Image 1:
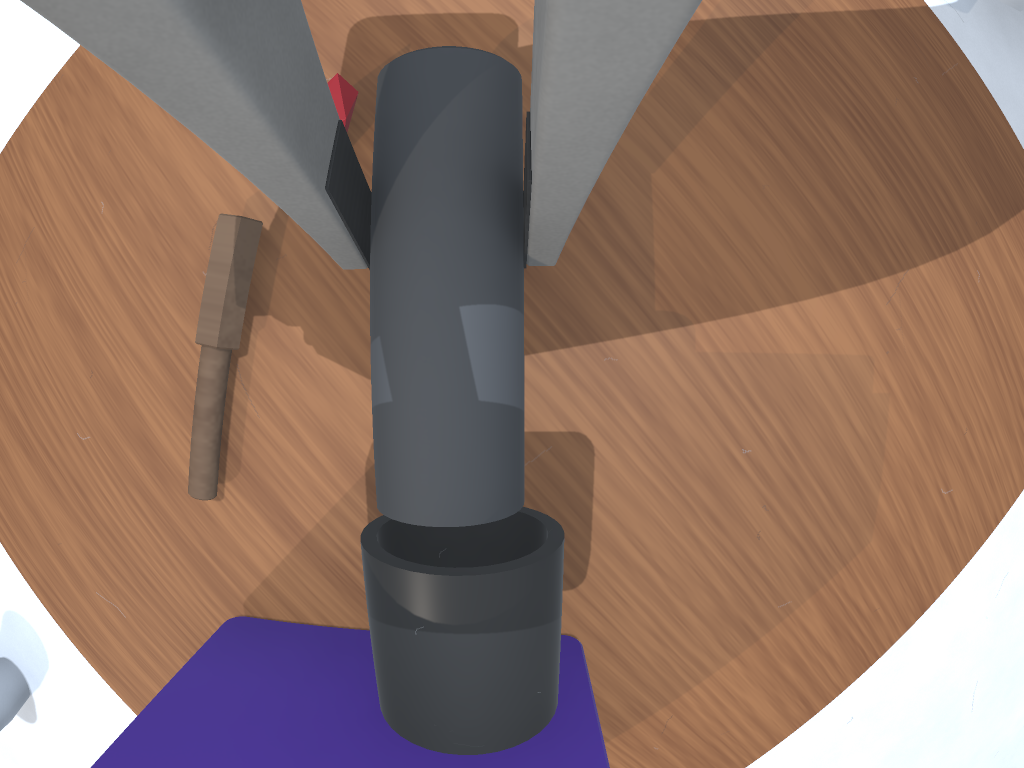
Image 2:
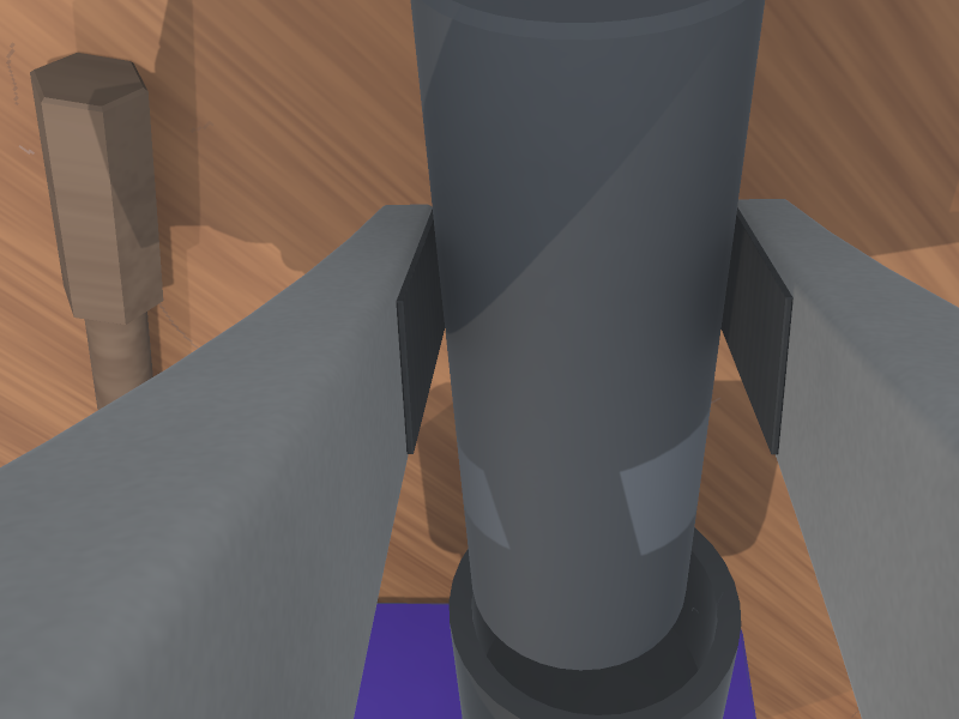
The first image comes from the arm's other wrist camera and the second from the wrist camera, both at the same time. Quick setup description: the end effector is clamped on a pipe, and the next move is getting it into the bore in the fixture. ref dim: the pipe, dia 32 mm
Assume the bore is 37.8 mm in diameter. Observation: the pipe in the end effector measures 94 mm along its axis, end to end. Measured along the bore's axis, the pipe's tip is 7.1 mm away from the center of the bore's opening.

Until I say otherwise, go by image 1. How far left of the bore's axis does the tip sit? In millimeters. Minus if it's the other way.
2
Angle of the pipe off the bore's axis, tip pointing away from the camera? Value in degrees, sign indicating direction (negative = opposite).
0
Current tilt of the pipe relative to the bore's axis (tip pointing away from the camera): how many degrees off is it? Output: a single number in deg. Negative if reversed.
0
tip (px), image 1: [450, 501]
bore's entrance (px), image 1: [462, 531]
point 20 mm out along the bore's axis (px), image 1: [460, 443]
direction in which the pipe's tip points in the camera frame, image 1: [0.00, 1.00, 0.09]
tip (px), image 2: [578, 574]
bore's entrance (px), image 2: [593, 601]
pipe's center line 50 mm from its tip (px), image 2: [581, 321]
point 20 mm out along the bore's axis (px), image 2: [595, 520]
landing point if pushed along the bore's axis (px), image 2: [577, 601]
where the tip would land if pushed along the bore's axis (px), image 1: [451, 531]
